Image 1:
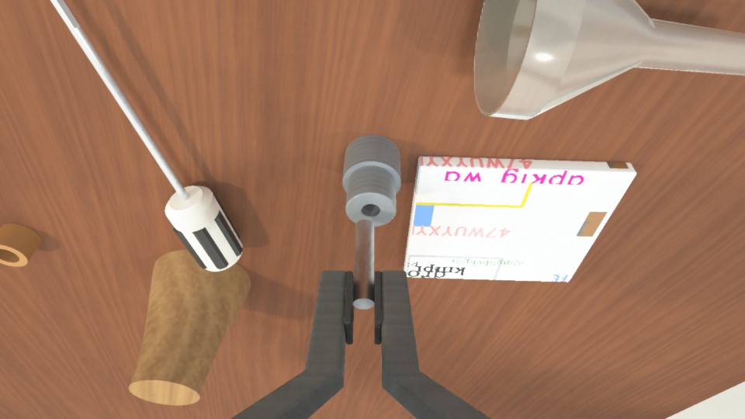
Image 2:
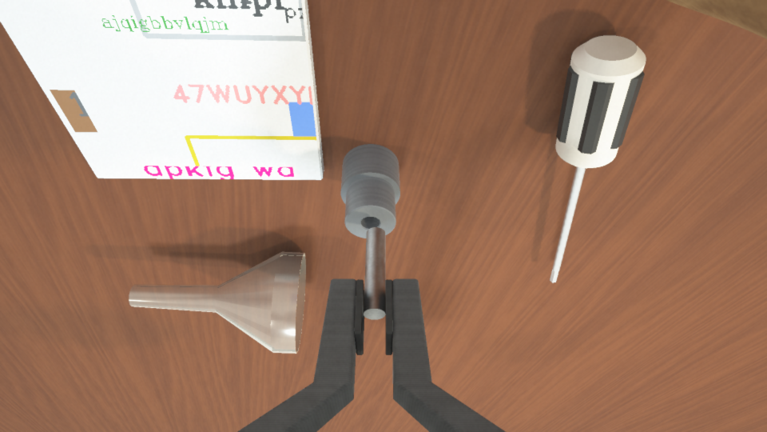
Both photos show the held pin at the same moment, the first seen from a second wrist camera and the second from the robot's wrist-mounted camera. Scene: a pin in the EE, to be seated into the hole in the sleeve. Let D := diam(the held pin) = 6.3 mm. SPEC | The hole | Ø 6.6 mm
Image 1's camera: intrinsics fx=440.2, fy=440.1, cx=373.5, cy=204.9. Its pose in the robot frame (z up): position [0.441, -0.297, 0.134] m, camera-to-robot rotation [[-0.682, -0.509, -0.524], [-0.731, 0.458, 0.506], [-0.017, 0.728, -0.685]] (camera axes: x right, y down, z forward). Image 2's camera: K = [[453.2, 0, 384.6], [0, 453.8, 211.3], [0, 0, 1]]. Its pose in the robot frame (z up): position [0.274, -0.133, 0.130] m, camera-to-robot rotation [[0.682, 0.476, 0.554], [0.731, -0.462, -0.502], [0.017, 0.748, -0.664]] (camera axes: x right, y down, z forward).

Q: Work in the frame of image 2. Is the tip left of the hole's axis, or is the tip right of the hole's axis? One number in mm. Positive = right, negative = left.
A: 1.9

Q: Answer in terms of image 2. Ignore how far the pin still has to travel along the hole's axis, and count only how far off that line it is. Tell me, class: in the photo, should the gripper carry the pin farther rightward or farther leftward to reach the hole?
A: It should carry it farther leftward.

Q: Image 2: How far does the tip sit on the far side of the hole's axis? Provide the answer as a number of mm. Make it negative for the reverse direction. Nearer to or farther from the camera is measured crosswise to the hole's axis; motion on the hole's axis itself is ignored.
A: -1.4

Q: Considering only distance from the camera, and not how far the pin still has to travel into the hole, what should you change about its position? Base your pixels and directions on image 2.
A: Move it farther from the camera

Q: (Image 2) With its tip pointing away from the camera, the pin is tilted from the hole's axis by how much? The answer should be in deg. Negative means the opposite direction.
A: 1
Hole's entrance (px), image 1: (370, 211)
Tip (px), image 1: (365, 225)
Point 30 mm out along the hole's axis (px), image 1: (368, 284)
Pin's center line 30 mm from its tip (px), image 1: (363, 302)
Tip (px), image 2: (375, 233)
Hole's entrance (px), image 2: (370, 223)
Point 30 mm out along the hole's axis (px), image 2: (370, 299)
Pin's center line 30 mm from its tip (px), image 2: (374, 313)
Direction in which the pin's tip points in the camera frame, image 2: [0.00, -0.74, 0.67]
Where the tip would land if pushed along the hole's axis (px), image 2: (375, 220)
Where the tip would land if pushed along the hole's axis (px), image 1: (365, 213)

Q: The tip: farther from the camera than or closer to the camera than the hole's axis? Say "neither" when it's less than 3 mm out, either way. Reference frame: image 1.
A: neither

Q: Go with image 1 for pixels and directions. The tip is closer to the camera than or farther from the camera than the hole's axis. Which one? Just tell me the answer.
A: Farther
